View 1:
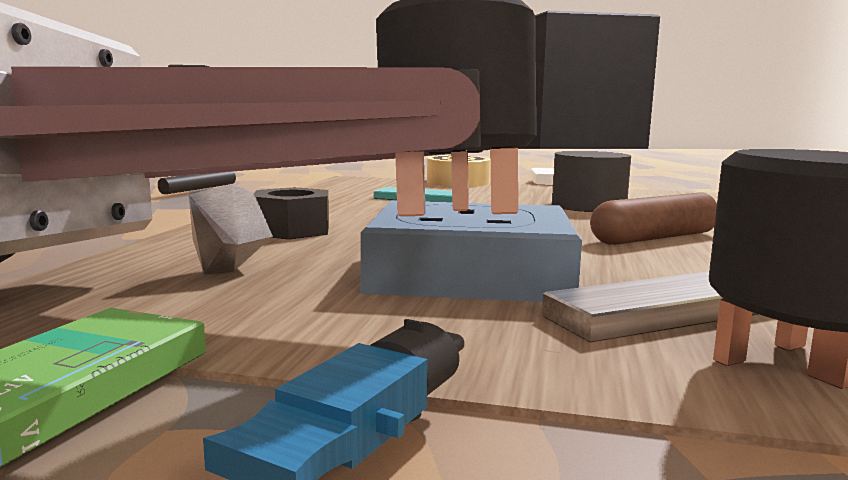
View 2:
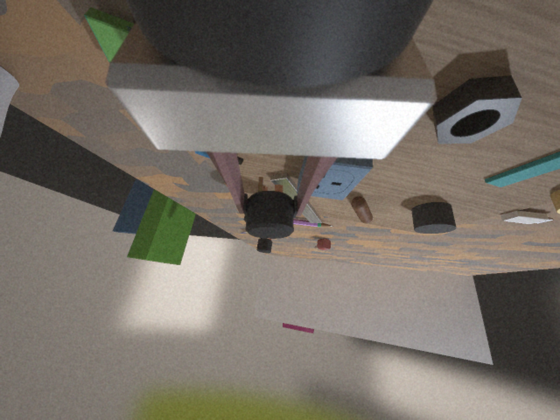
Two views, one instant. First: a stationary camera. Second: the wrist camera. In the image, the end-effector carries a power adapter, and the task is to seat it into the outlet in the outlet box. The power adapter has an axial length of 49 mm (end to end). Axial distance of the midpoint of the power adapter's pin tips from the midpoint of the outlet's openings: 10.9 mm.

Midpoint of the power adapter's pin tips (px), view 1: (459, 212)
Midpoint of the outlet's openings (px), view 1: (465, 215)
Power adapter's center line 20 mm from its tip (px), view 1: (457, 131)
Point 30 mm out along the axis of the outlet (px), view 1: (468, 124)
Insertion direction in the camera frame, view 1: [-0.01, 0.98, 0.22]
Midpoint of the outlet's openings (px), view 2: (328, 182)
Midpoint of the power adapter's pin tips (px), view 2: (271, 185)
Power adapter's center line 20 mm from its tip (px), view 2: (270, 203)
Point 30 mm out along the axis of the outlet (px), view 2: (327, 211)
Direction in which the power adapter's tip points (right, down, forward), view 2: [0.02, -0.92, 0.40]
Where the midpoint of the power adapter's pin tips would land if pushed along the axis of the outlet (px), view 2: (272, 175)
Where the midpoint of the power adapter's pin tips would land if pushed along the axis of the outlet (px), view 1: (458, 254)

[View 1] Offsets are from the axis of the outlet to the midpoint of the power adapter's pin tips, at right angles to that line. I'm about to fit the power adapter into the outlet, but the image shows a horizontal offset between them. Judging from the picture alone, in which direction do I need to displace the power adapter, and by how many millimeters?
Right, 1.7 mm.

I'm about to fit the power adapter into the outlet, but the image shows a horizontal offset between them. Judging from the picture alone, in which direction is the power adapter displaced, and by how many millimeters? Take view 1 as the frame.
Left, 1.7 mm.

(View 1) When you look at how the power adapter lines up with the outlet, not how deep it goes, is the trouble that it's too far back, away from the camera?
No

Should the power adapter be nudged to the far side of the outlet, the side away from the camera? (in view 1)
Yes

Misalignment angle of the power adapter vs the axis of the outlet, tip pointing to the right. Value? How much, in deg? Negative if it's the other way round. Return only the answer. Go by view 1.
3

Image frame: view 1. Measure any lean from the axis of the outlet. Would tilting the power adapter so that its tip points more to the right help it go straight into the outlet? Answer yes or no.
no

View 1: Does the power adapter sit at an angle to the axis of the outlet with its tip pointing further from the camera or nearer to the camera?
Nearer

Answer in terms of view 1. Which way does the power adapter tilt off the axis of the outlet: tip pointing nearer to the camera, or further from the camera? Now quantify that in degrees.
6° nearer
